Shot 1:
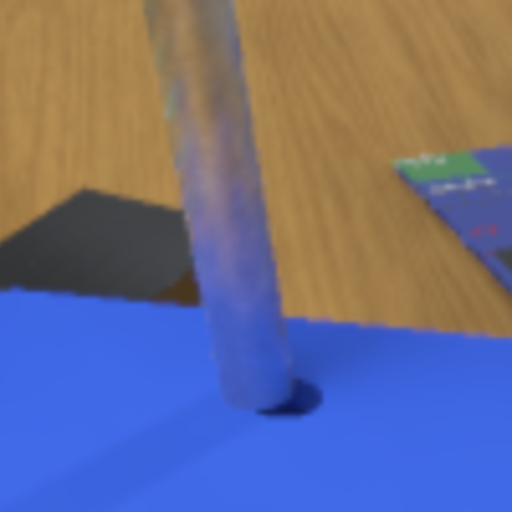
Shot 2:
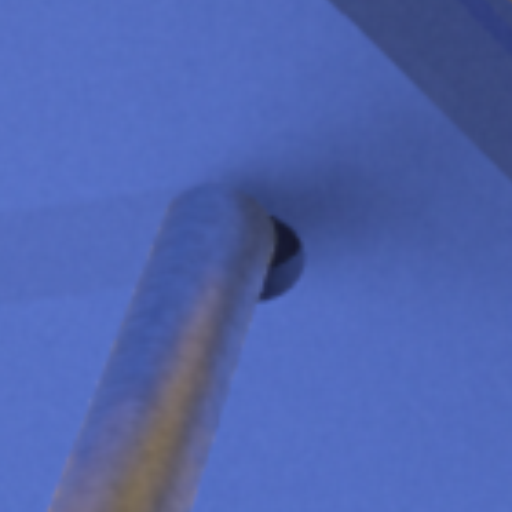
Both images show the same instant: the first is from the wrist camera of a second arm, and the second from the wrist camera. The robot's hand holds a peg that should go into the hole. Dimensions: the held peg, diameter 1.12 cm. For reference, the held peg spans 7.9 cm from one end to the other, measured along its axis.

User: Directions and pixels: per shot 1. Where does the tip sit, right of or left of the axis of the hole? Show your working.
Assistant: Tip at [258, 389], hole at [285, 397]
Gap along the axis ≈ 0.8 mm
Pushed straight in, it lands at [258, 393]
Its miss has a component of 27.0 px left
Scale that way ≈ 6.64 px/mm
Offset = 27.0 / 6.64 = 4.1 mm
So: left
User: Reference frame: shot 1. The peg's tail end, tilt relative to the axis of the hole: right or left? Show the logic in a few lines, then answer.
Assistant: Tip at [258, 389]
50 mm back along its center line: [199, 66]
If it were straight, that would be at [239, 58]
The difference has a component of 39.5 px left
At about 7.85 px/mm, that's 39.5 / 7.85 = 5.0 mm
Its tail end leans asin(5.0 / 50) = 6° that way, so its tip points right
So: left
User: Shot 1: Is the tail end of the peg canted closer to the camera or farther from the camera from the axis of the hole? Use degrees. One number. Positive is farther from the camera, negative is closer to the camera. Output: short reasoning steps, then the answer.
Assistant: If it were straight, the peg would be seen about 58° from end-on
It's seen about 56° from end-on
Its tail end leans 58 - 56 = 2° closer to the camera, so its tip points farther from the camera
So: -2
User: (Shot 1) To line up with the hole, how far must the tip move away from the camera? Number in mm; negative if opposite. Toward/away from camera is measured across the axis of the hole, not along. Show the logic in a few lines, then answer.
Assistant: Shot 1: tip at [258, 389], hole at [285, 397]
Shot 2: tip at [218, 233], hole at [246, 257]
Let g be the gap along the axis, d the offset away from shot 1's camera, and s the offset to the right in shot 1
s ≈ -4.1 mm
In shot 1 it looks 1.4 mm out along the axis: 0.85 g + 0.53 d + 0.01 s = 1.4
In shot 2 it looks -2.0 mm out along the axis: 0.62 g - 0.71 d + 0.34 s = -2.0
Solving: g = 0.8 mm, d = 1.5 mm
So: -1.5
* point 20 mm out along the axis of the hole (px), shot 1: [280, 278]
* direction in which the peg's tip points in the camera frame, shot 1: [0.05, 0.75, 0.66]
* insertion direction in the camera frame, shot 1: [-0.04, 0.78, 0.62]
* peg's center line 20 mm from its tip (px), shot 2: [172, 364]
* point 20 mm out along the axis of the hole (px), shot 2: [226, 394]
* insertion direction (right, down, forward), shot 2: [0.18, -0.71, 0.68]
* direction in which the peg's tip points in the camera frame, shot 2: [0.29, -0.69, 0.66]
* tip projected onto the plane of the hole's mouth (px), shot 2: [219, 228]
